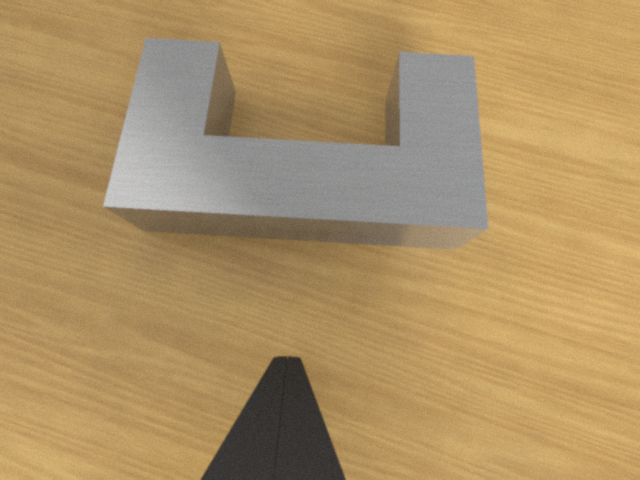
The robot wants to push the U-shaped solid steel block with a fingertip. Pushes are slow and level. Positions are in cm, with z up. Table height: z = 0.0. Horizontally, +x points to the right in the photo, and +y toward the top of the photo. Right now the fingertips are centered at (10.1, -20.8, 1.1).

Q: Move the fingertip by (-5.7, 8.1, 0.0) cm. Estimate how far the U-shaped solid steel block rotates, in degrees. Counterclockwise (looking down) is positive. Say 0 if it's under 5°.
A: -19

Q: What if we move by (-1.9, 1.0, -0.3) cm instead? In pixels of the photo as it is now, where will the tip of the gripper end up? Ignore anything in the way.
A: (236, 332)

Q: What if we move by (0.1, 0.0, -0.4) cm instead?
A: (292, 360)

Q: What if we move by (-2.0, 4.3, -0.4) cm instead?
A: (241, 245)

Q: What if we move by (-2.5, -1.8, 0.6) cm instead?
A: (205, 421)
